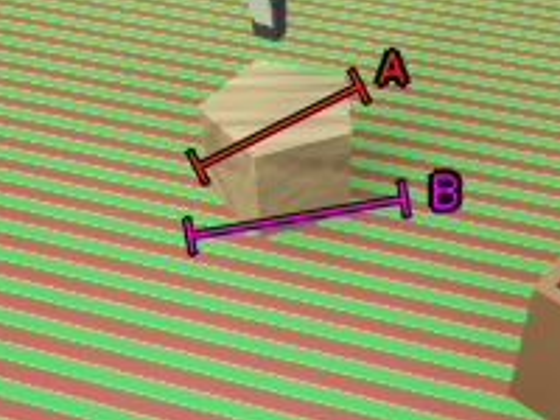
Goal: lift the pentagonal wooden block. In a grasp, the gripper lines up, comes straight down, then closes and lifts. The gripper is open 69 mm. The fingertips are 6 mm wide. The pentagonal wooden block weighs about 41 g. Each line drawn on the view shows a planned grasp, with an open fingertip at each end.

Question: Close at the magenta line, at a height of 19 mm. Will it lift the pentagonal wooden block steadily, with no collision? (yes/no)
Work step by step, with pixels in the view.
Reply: Open fingertips: [189, 235] and [403, 198]
Way in: clear.
Between the pads: nothing. They close 8 mm to the side of it.
Answer: no
